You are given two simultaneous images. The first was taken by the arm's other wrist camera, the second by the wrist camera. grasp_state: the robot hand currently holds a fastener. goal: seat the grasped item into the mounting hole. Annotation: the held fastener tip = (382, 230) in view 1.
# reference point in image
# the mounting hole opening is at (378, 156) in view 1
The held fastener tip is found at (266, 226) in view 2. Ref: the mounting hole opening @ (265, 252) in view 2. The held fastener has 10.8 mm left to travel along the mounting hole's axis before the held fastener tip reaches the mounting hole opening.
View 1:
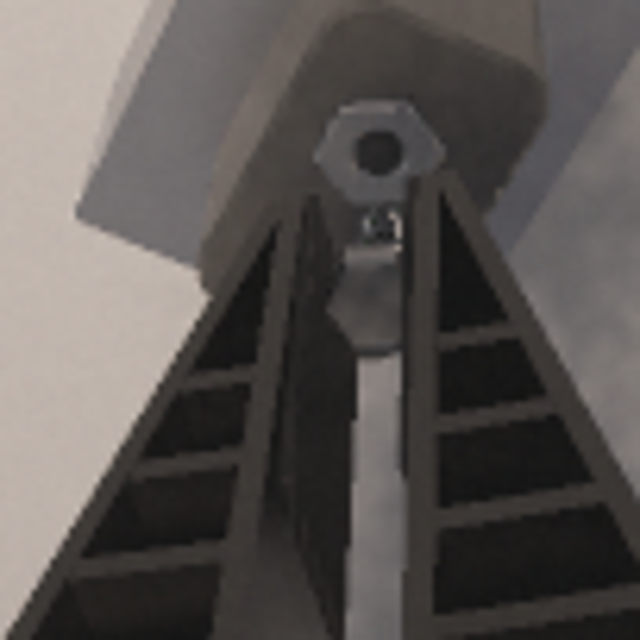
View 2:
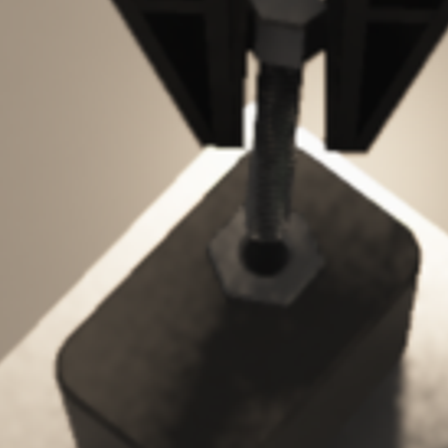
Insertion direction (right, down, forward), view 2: [-0.12, 0.31, 0.94]
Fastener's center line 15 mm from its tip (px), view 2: (276, 118)
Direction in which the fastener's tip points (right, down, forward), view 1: [0.03, -0.09, 1.00]

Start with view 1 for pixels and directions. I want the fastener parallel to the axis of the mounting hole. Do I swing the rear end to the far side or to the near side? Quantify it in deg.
20.7° to the far side

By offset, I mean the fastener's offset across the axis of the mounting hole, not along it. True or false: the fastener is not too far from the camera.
False
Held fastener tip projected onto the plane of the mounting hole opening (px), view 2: (266, 270)
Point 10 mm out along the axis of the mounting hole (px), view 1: (376, 207)
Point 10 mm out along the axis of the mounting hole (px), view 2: (265, 211)
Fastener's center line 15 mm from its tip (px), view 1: (378, 264)
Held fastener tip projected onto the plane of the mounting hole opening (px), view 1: (384, 174)
